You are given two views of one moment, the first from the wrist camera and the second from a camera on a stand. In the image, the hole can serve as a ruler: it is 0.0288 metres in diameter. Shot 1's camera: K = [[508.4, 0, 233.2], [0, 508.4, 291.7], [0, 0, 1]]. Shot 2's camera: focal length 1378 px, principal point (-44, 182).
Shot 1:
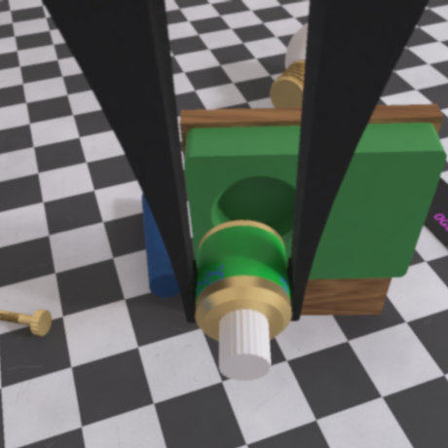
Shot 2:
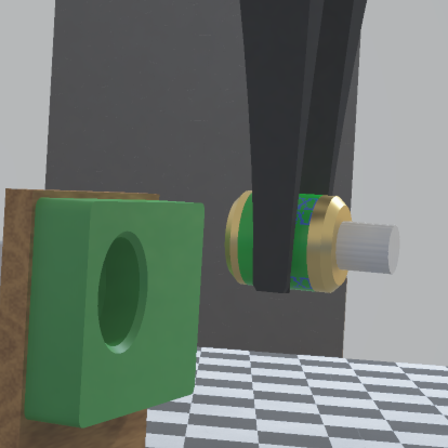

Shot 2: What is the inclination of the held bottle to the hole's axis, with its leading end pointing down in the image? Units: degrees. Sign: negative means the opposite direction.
-0.4

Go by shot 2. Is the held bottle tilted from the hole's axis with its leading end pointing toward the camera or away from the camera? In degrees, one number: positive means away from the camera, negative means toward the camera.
-0.5

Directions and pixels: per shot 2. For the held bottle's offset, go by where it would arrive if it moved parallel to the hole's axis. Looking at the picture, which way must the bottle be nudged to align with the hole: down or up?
Down

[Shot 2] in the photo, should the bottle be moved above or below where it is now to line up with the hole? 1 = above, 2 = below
2

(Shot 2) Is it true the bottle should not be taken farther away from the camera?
No

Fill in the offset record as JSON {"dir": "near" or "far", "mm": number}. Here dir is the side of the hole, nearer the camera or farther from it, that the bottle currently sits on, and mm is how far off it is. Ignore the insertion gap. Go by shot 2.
{"dir": "near", "mm": 7}
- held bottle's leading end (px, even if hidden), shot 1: (241, 247)
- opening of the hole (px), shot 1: (258, 215)
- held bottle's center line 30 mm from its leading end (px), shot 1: (244, 339)
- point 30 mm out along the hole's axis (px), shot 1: (262, 282)
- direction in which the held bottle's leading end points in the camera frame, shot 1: [-0.01, -0.77, 0.64]
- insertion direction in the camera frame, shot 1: [0.00, -0.76, 0.65]
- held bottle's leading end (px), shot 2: (237, 236)
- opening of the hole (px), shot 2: (123, 292)
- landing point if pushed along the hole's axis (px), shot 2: (117, 227)
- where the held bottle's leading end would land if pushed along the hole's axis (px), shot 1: (240, 174)

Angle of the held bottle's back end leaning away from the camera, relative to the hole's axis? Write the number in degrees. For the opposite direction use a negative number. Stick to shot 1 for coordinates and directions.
0.4
